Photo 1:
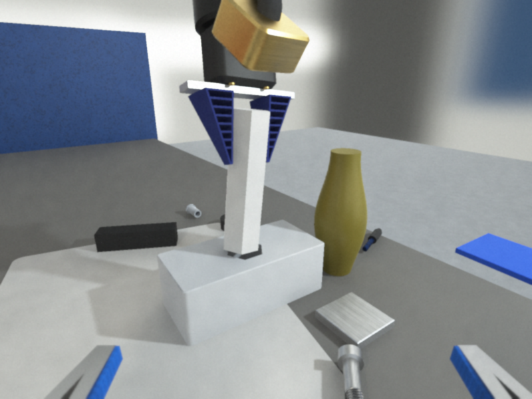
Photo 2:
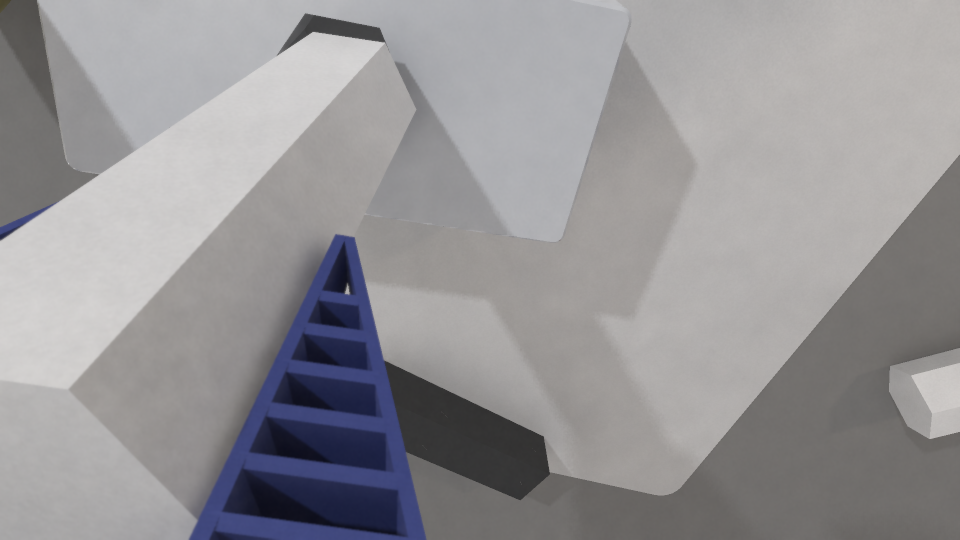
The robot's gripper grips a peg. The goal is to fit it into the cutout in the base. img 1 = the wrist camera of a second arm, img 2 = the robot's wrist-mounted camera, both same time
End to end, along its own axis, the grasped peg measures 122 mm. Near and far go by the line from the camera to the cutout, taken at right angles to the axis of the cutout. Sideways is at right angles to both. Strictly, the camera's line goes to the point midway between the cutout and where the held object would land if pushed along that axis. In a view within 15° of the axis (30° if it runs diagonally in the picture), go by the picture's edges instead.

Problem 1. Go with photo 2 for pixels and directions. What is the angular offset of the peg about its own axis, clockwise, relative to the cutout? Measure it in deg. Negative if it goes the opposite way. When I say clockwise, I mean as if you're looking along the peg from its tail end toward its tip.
-4
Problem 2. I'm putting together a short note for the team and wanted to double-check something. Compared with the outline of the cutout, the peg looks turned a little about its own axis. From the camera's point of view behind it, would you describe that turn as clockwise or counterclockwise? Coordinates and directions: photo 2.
Counterclockwise
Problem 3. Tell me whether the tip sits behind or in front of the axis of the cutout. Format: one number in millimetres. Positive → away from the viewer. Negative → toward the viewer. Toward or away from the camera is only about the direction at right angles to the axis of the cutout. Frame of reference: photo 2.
1
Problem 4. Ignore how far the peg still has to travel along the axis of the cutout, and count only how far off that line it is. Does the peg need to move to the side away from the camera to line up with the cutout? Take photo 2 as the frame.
No
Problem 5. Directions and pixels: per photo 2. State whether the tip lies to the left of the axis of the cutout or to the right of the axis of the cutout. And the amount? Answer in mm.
4 mm right
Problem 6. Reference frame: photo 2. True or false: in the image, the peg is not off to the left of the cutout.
True
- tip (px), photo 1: (240, 245)
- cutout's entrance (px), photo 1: (244, 249)
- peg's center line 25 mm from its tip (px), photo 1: (242, 220)
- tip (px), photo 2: (348, 99)
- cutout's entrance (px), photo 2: (338, 83)
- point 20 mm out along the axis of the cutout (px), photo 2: (325, 108)
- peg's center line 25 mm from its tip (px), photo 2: (320, 131)
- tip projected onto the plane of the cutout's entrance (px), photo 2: (350, 94)
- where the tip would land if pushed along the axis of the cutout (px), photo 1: (240, 249)
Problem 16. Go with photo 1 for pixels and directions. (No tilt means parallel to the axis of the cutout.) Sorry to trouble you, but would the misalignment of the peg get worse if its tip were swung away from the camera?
No
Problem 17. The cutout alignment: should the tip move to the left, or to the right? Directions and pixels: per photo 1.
right
